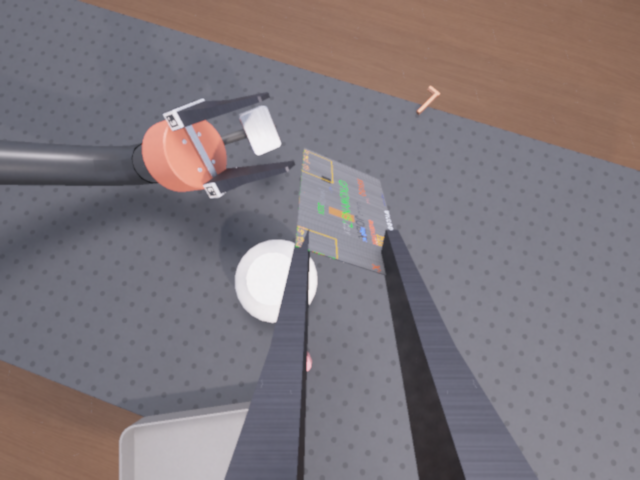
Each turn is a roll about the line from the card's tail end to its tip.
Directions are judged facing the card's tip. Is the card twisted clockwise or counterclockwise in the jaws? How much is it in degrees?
counterclockwise, 25°
